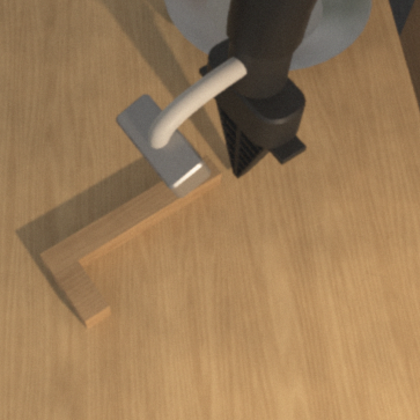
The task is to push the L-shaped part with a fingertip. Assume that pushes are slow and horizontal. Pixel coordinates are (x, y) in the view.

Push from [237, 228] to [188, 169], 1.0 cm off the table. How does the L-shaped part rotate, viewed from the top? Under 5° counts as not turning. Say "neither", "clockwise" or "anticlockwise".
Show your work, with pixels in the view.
In the view, it goes mostly up.
The center of mass is at [123, 233].
The push's line passes right of the center of mass.
Pushing up, right of the center of mass, turns it counterclockwise.
Answer: anticlockwise
